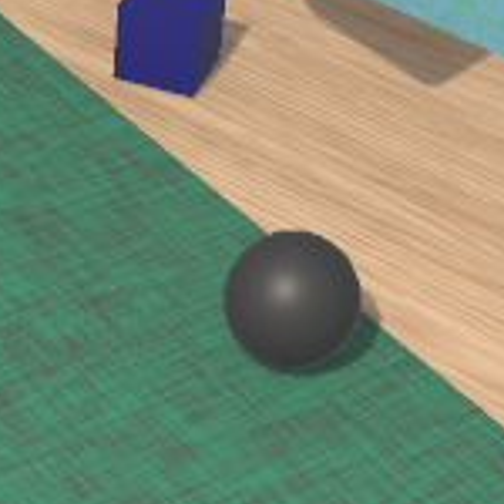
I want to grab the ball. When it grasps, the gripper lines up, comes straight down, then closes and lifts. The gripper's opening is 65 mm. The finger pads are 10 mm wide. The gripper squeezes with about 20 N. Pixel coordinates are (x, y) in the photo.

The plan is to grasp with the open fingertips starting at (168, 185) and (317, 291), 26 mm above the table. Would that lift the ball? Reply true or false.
false
